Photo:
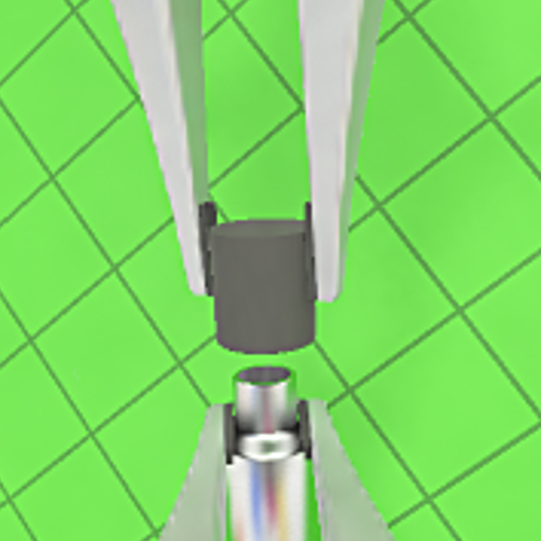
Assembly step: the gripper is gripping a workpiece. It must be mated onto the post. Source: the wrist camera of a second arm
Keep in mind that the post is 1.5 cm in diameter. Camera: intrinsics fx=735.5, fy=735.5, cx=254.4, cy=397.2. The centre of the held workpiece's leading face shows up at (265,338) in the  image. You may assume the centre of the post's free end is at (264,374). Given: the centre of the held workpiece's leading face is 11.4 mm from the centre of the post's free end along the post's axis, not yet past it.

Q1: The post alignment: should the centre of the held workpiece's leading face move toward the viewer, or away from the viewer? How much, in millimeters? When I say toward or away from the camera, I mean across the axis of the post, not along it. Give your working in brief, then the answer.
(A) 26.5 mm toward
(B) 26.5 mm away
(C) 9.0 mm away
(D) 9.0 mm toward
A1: Leading end at (265,338), post at (264,374)
Gap along the axis ≈ 11.4 mm
Pushed straight on, it lands at (268,387)
Its miss has a component of 13.3 px toward the viewer
Scale that way ≈ 1.48 px/mm
Offset = 13.3 / 1.48 = 9.0 mm
Final answer: C
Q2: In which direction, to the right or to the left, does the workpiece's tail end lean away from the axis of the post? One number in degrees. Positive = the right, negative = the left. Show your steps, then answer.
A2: Leading end at (265,338)
20 mm back along its center line: (262,246)
If it were straight, that would be at (260,245)
The difference has a component of 1.4 px to the right
At about 4.84 px/mm, that's 1.4 / 4.84 = 0.3 mm
Its tail end leans asin(0.3 / 20) = 1° that way, so its leading end points to the left
Final answer: 1
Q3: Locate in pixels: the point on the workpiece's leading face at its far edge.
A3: (265,323)
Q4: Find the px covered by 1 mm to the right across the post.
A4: 4.3
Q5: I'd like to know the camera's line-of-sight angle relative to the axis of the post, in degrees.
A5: 71 deg
